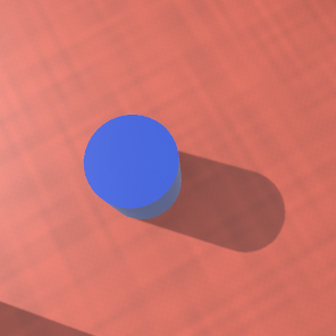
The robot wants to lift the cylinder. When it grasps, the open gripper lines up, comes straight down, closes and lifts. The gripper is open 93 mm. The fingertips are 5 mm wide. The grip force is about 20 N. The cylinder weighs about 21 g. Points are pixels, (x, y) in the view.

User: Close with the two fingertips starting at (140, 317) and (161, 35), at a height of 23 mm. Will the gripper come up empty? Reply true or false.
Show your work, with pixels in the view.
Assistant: Way in: clear.
The fingers overlap it by 15 mm from their tips.
Width at the pads: 27 mm
Once gripped, the pads press on it about 10° from head-on.
Weight: about 21 g
Center of mass: (137, 171), 5 mm horizontally from the middle of where it's gripped
The pads can hold that.
Answer: false
